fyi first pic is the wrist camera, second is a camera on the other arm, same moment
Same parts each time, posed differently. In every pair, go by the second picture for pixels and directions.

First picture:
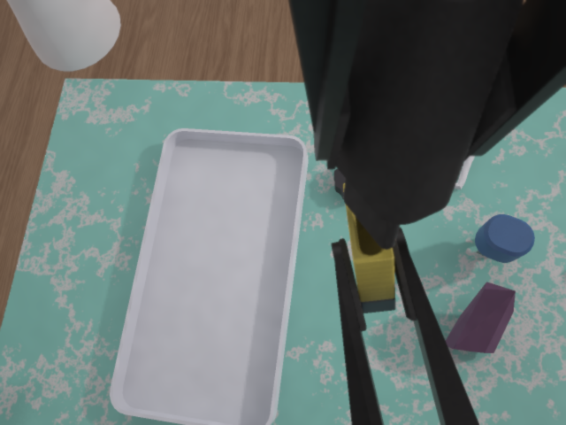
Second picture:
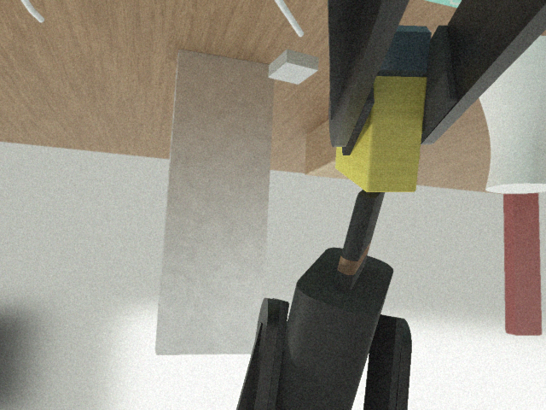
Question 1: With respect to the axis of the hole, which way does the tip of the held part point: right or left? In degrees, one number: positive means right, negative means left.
+11
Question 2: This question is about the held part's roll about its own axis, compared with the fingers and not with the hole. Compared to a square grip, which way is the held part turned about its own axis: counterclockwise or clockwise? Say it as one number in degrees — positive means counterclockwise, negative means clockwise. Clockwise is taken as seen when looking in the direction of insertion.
+26
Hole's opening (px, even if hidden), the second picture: (370, 179)
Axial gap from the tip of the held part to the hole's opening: 2.5 mm

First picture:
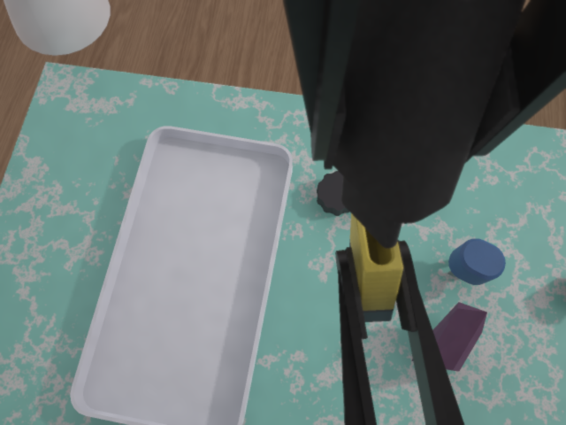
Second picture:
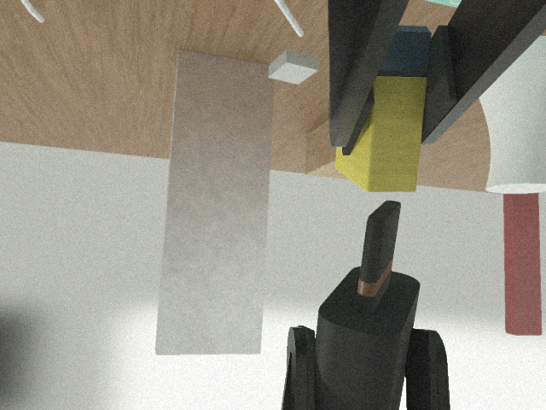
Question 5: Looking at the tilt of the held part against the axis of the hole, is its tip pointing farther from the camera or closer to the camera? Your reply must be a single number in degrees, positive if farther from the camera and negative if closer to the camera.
0
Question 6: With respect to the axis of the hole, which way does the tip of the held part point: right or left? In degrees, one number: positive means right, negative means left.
+3
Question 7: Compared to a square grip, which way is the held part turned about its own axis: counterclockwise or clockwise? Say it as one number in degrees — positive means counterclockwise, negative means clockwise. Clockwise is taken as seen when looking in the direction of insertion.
+31
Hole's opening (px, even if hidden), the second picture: (370, 179)
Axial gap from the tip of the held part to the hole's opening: 9.1 mm

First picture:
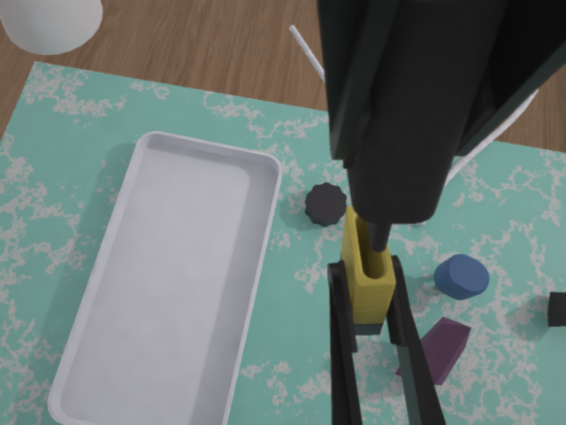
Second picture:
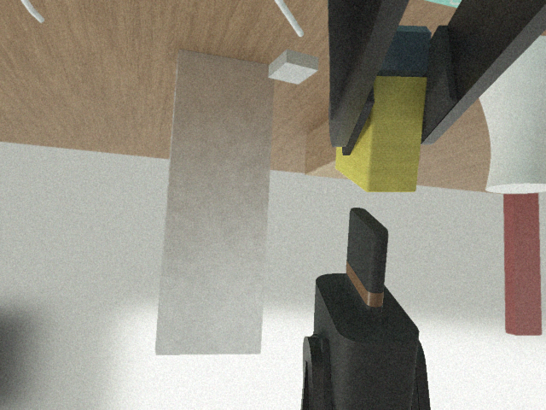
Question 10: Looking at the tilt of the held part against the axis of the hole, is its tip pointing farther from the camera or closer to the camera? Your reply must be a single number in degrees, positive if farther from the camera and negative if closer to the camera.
0
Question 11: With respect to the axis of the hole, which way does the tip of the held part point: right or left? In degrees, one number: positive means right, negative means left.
0
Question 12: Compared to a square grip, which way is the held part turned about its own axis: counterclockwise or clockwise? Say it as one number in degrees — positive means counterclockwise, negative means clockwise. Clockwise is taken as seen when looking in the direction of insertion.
0
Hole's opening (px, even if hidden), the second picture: (370, 179)
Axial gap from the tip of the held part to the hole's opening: 13.0 mm

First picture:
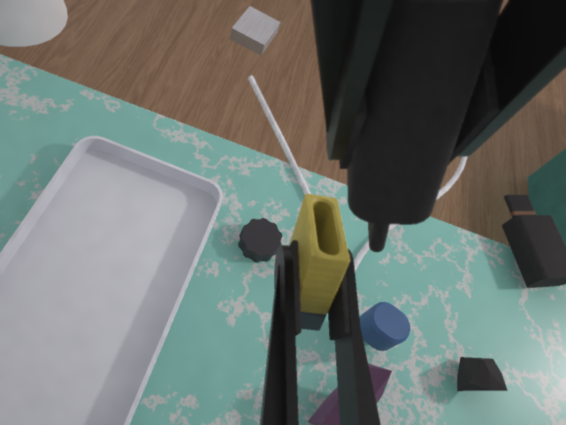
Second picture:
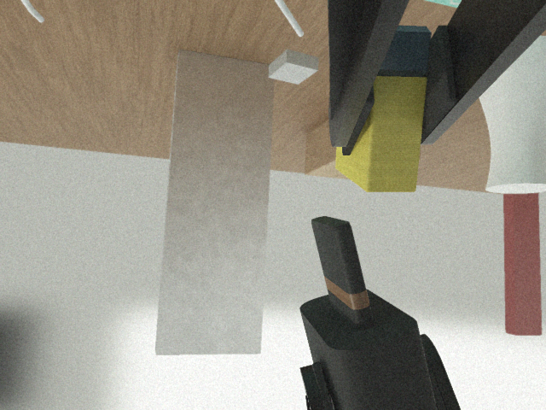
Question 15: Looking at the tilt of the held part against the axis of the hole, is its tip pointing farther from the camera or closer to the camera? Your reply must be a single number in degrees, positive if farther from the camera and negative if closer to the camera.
+7
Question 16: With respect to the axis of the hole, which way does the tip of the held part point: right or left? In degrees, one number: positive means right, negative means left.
-17
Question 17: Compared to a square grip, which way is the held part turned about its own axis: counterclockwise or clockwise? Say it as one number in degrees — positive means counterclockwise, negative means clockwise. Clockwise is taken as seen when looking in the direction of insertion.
-5
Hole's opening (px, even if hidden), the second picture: (370, 179)
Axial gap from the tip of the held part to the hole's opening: 11.3 mm

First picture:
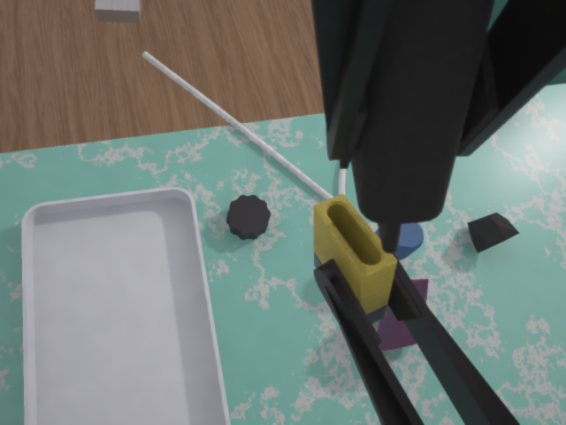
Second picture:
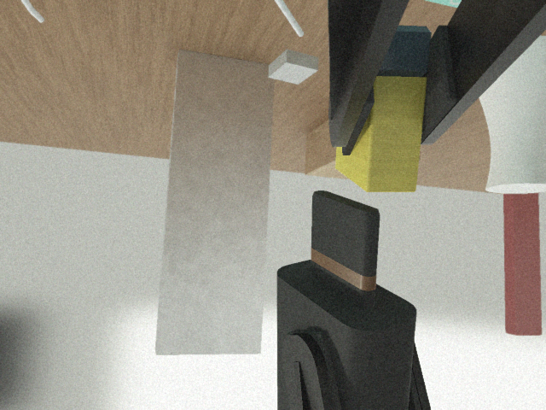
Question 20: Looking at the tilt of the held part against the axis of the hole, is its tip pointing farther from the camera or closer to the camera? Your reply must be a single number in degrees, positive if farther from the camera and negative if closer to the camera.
-2
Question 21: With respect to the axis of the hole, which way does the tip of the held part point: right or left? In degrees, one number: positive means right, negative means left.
-1
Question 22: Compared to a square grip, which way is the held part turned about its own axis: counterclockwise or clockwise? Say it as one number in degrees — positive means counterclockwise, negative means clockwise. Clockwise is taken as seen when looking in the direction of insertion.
0
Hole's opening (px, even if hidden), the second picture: (370, 179)
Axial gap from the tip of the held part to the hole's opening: 5.5 mm
